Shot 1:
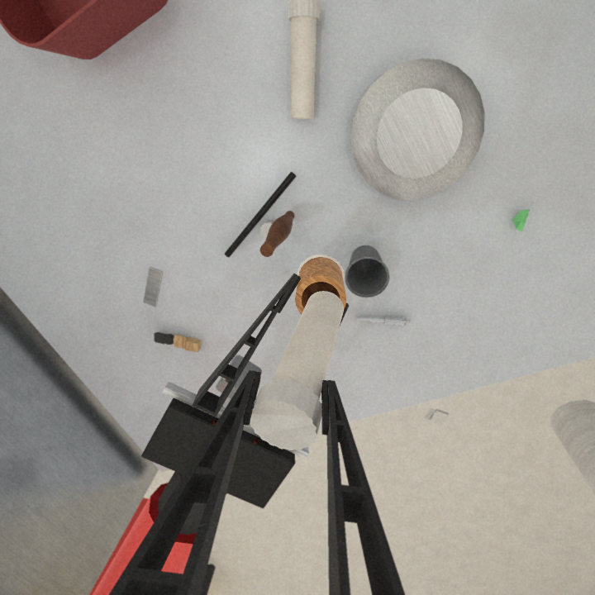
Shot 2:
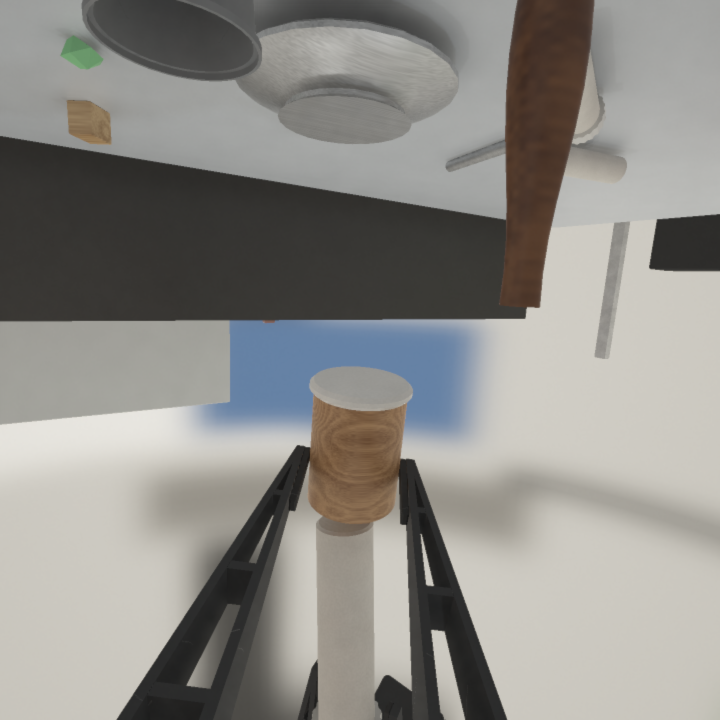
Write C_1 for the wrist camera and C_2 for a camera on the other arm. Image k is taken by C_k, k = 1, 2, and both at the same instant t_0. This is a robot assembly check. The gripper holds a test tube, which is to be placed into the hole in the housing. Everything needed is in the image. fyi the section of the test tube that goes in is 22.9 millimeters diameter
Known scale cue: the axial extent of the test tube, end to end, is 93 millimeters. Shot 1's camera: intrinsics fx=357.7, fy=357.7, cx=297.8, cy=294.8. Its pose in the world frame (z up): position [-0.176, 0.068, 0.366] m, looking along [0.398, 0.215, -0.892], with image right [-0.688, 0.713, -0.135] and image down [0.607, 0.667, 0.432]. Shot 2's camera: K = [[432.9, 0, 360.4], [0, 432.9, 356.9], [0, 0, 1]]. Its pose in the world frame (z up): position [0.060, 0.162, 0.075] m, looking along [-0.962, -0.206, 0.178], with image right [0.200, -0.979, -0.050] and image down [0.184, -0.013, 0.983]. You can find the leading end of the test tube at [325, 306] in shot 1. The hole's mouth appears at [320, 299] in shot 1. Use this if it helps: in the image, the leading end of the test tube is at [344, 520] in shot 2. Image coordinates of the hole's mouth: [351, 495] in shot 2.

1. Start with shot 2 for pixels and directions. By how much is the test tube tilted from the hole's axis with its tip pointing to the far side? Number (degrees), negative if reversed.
13
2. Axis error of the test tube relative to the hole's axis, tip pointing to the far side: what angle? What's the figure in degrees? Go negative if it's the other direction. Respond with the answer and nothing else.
13
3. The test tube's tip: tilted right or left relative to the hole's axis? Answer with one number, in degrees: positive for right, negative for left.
-5
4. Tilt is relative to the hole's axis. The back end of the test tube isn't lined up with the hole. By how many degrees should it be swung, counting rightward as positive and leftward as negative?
-5°
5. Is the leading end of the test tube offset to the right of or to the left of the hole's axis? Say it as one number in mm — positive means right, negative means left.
-2
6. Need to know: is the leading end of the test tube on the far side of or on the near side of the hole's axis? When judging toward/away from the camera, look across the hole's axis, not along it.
Far side
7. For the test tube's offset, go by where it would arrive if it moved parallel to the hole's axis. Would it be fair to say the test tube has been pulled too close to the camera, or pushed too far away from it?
pushed
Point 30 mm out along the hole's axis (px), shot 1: [320, 320]
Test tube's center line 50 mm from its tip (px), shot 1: [306, 358]
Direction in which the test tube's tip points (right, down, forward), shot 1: [0.25, -0.49, 0.83]
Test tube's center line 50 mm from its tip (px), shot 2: [345, 642]
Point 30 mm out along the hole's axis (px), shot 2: [345, 560]
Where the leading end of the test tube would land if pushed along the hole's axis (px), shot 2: [347, 491]
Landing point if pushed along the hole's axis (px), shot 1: [325, 298]
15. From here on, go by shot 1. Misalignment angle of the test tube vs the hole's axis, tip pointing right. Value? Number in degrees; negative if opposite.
12
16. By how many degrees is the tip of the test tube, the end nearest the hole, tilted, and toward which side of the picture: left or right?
12° to the right
